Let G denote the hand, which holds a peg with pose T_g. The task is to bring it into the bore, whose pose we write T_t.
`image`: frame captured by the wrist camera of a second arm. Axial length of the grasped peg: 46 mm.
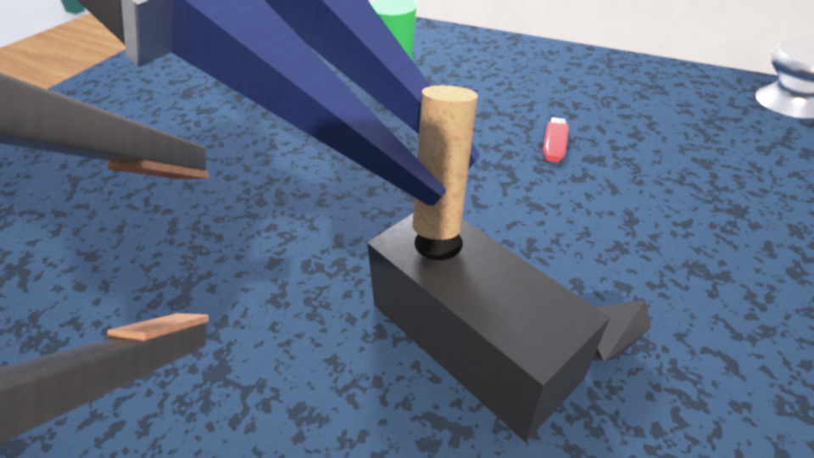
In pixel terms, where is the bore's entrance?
(438, 242)

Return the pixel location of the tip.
(436, 226)

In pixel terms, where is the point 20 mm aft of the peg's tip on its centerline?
(441, 173)

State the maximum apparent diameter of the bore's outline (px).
49

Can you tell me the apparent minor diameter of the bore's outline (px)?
34

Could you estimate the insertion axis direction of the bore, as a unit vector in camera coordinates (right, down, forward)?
[0.02, 0.72, 0.69]

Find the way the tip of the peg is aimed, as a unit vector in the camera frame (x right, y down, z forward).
[-0.06, 0.86, 0.50]

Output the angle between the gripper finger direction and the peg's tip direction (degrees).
58.2

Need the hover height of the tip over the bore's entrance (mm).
8

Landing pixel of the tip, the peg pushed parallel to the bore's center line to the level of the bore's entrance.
(435, 242)

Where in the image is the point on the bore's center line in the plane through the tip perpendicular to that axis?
(439, 227)

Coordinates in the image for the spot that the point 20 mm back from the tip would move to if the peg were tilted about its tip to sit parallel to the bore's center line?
(437, 181)

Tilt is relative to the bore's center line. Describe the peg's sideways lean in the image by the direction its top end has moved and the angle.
Right, 3.8°

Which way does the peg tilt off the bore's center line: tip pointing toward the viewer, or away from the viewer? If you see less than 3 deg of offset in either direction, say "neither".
toward

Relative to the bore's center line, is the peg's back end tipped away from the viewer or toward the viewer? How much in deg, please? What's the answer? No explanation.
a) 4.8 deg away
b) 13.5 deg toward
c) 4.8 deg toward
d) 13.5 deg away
d

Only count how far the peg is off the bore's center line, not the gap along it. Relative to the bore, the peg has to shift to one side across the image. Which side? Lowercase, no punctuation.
right
